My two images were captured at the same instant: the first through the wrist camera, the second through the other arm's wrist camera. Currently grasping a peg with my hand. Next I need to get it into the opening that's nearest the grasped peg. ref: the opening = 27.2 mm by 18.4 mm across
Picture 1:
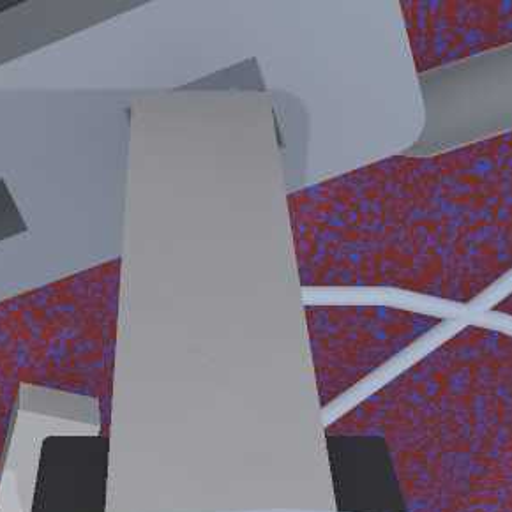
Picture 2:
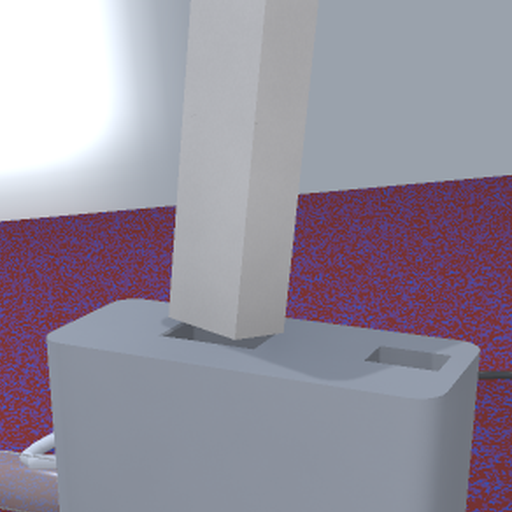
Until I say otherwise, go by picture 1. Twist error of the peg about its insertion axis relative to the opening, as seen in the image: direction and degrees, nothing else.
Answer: clockwise 22°
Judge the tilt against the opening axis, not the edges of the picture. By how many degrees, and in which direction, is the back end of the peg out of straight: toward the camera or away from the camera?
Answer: 7°, away from the camera
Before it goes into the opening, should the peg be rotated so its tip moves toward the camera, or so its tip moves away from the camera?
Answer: It should be rotated so its tip moves away from the camera.
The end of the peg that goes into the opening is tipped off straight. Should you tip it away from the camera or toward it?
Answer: away
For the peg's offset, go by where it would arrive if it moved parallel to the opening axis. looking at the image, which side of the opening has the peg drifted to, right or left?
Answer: left
